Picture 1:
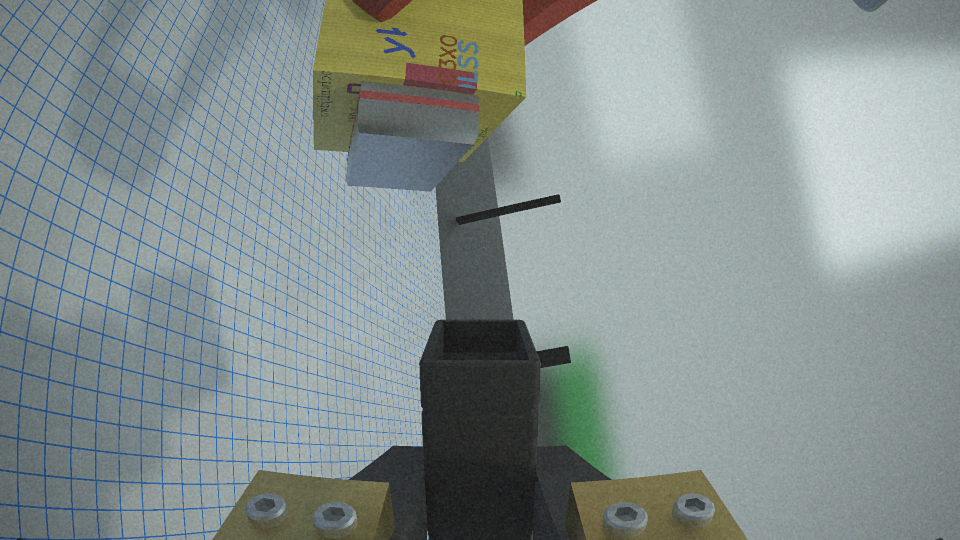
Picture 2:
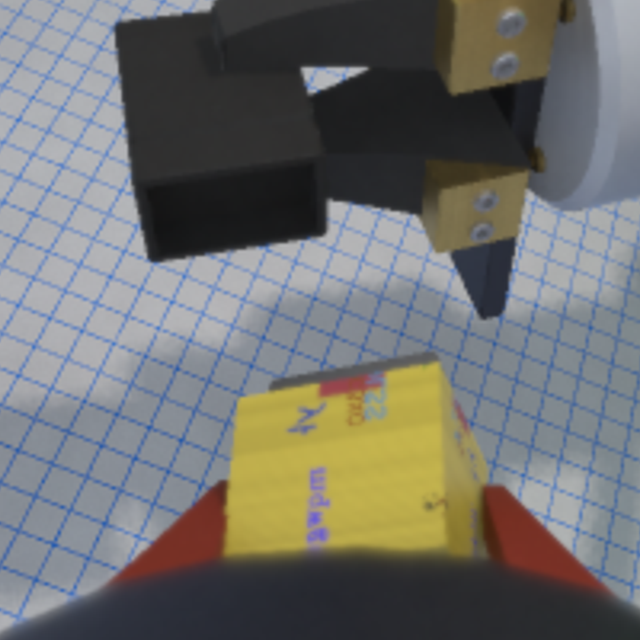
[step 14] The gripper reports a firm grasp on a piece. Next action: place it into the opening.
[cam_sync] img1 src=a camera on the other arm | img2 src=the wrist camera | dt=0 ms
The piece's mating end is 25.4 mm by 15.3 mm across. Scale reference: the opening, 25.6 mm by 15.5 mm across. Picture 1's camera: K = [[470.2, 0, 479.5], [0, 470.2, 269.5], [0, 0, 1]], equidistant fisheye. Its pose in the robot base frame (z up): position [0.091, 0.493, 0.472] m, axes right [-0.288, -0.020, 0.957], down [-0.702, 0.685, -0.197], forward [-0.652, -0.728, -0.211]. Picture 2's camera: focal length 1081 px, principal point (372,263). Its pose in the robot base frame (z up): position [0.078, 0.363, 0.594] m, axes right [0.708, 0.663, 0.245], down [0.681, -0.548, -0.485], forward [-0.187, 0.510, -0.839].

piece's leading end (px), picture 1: (401,167)
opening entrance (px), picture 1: (479,337)
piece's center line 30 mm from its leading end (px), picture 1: (412,4)
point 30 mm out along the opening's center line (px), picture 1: (479,172)
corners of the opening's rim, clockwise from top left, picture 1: (443,321), (516,321), (529,359), (430,359)
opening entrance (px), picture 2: (235,210)
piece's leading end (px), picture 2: (368,392)
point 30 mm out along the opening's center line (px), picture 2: (266,366)
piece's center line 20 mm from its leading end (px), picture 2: (366,515)
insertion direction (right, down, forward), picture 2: [-0.22, -0.74, 0.63]
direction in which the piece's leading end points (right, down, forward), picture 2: [0.01, -0.76, 0.65]
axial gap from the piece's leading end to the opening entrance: 29.7 mm
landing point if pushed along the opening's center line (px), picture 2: (328,245)
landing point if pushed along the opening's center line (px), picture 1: (405,363)
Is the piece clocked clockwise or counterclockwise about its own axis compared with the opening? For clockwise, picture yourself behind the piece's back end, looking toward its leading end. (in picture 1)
counterclockwise
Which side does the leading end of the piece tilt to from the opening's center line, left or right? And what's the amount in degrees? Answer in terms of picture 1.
left, 1°
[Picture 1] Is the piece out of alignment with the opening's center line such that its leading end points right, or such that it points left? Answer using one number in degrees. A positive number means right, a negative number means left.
-1
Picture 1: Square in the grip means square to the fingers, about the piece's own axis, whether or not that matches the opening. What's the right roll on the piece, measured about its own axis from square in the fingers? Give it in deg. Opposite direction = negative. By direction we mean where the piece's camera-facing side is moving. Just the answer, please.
19
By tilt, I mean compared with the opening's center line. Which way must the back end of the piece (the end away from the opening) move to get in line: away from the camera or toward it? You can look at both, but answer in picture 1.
Toward it
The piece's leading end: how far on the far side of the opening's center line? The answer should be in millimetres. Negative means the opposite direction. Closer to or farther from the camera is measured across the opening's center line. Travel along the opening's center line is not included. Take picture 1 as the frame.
-13.7
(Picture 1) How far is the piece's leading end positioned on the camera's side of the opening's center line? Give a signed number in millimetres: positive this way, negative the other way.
13.7
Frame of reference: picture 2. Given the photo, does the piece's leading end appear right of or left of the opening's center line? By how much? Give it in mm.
right, 13.3 mm
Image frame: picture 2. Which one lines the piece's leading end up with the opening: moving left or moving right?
left
